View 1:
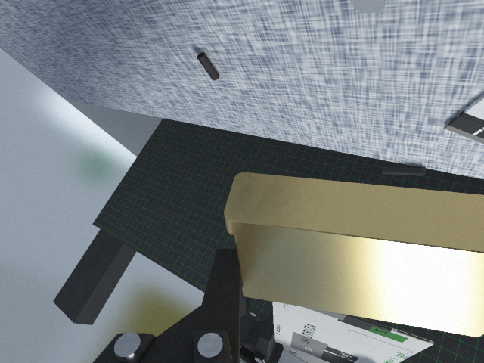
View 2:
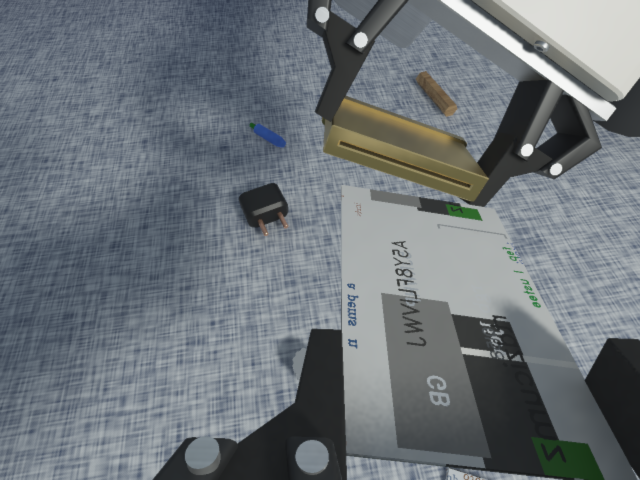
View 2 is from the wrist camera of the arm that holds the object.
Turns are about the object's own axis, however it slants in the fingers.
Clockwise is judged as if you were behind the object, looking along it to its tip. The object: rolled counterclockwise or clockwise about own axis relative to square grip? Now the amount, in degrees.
Clockwise, 7.9°

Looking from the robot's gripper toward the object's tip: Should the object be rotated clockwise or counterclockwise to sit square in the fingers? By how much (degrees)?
Counterclockwise, 7.9°

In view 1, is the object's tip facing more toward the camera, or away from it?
Toward

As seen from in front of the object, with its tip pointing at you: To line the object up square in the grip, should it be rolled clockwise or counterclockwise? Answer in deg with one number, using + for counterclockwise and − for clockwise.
-7.9
